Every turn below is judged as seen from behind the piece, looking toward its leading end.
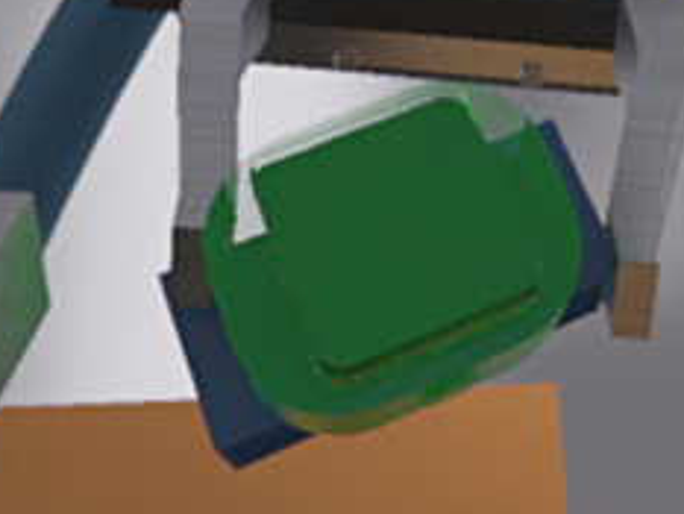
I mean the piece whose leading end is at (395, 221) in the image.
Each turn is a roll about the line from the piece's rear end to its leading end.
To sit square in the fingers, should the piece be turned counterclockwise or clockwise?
Counterclockwise
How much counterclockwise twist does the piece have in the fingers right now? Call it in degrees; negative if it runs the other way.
-27.3
